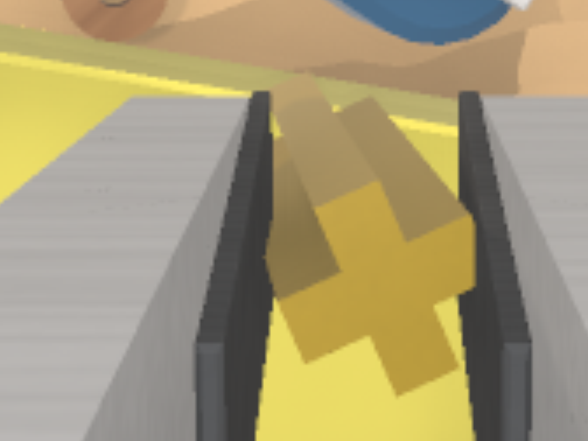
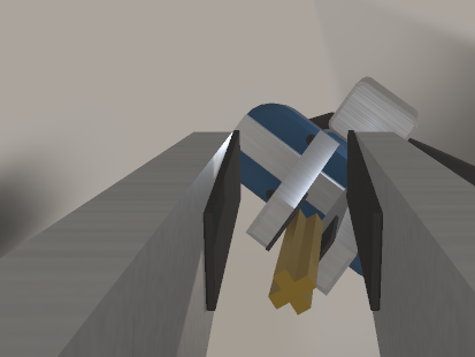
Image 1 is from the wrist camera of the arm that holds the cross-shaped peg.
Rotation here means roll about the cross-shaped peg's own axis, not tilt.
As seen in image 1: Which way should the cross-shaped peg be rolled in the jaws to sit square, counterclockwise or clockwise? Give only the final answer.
Clockwise
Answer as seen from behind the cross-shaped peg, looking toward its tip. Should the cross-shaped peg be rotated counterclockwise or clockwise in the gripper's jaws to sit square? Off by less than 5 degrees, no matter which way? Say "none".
Clockwise
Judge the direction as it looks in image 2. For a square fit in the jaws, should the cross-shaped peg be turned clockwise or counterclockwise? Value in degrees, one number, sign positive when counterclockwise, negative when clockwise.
23.1
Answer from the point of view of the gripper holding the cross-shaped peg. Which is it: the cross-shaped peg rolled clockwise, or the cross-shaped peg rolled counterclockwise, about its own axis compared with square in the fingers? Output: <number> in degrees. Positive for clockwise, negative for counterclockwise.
-23.1
